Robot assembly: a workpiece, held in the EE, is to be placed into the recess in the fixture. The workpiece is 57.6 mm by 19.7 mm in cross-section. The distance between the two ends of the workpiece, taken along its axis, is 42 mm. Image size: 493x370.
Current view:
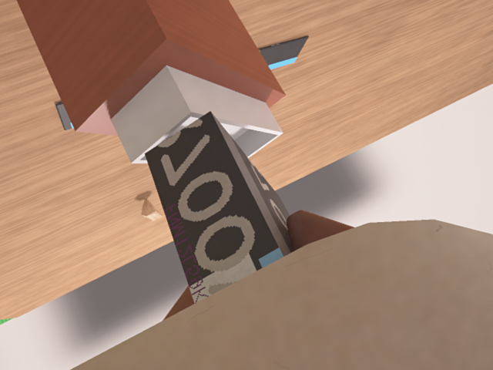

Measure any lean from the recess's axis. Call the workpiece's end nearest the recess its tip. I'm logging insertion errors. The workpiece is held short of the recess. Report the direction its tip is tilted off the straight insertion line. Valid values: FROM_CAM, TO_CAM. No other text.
FROM_CAM
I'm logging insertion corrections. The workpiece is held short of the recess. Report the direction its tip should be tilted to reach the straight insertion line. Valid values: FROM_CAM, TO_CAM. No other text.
TO_CAM
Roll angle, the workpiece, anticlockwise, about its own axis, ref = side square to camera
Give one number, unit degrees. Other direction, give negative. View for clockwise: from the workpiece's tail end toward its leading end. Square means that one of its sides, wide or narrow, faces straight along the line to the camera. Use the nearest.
+11.9
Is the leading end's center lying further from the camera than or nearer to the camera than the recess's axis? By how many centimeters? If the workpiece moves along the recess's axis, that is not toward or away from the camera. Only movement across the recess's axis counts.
nearer, 0.8 cm
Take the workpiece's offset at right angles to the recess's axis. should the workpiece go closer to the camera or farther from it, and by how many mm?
farther from the camera, 8 mm
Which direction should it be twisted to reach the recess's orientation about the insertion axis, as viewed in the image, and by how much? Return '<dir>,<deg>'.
counterclockwise,17.0
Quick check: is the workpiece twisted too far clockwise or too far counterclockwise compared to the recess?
clockwise
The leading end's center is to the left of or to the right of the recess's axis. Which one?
left
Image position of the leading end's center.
[224, 178]
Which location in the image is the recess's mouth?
[220, 145]
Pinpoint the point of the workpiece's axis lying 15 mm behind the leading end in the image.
[242, 216]
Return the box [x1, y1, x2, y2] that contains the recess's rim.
[139, 116, 278, 163]
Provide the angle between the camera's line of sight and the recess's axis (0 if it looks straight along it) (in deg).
70.8 deg
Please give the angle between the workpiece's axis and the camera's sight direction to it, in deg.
56.5 deg
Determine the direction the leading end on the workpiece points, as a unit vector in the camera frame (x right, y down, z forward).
[-0.38, -0.77, 0.52]
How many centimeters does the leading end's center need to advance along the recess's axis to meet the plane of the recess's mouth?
1.3 cm
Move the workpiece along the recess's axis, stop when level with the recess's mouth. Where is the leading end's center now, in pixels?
[206, 143]
